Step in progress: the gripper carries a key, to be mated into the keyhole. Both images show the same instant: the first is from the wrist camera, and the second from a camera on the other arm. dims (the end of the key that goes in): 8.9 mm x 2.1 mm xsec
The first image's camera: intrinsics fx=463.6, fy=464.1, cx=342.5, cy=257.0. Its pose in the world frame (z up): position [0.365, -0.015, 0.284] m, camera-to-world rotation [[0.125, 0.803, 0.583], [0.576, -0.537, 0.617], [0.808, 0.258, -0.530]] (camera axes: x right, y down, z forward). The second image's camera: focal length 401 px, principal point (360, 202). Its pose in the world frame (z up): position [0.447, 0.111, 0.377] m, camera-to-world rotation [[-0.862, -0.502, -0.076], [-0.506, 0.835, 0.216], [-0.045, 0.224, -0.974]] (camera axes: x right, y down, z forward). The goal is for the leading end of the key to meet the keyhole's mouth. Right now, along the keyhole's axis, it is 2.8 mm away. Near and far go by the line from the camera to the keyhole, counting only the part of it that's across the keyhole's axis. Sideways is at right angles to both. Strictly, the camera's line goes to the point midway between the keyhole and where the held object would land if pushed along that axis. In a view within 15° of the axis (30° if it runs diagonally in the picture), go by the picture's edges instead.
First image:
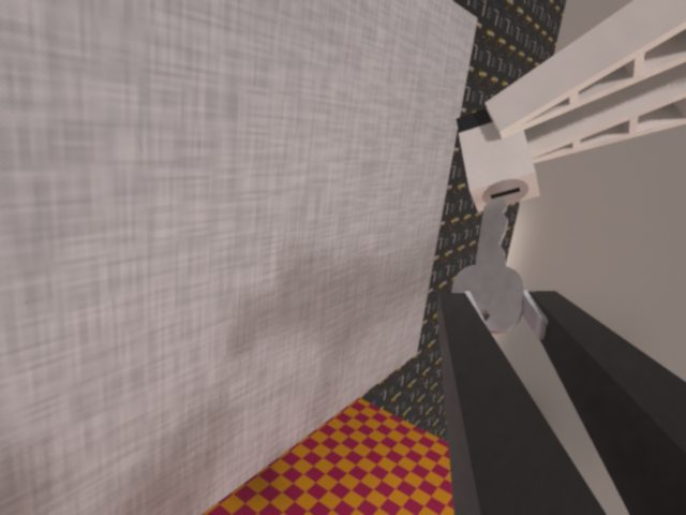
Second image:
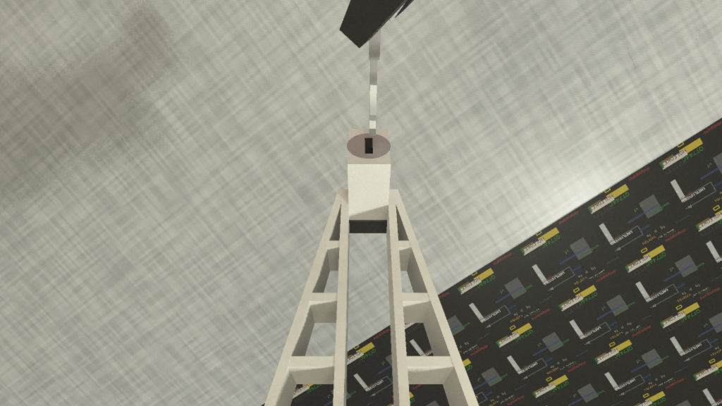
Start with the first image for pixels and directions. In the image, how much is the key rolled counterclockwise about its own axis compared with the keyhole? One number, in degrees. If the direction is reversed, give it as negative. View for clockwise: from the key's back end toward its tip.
-1
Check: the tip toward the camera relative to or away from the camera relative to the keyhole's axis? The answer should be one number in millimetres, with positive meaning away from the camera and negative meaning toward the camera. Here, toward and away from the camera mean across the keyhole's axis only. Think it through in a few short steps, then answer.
The first image: tip at (499, 200), keyhole at (505, 193)
The second image: tip at (372, 135), keyhole at (368, 145)
Let g be the gap along the axis, d the offset away from the first image's camera, and s the offset to the right in the first image
s ≈ -2.2 mm
In the first image it looks 1.7 mm out along the axis: 0.83 g + 0.56 d = 1.7
In the second image it looks 1.2 mm across the axis (right is positive): -1.0 d - 0.01 s = 1.2
Solving: g = 2.8 mm, d = -1.2 mm
=> -1.2
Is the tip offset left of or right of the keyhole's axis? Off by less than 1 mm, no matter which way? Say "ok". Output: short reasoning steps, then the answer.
Tip at (499, 200), keyhole at (505, 193)
Gap along the axis ≈ 2.8 mm
Pushed straight in, it lands at (497, 193)
Its miss has a component of 7.1 px left
Scale that way ≈ 3.2 px/mm
Offset = 7.1 / 3.2 = 2.2 mm
=> Left
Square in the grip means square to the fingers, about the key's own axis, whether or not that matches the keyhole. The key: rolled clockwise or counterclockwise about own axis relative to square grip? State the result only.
Counterclockwise
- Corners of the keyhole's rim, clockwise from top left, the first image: (490, 195), (519, 186), (520, 191), (491, 199)
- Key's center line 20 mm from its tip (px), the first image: (492, 254)
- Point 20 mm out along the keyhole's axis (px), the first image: (517, 244)
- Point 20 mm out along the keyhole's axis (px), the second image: (369, 91)
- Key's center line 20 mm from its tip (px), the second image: (373, 73)
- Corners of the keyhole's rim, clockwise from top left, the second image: (364, 137), (372, 137), (373, 153), (364, 153)
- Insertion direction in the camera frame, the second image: [0.00, 0.73, 0.68]
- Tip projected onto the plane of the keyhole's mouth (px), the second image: (372, 141)
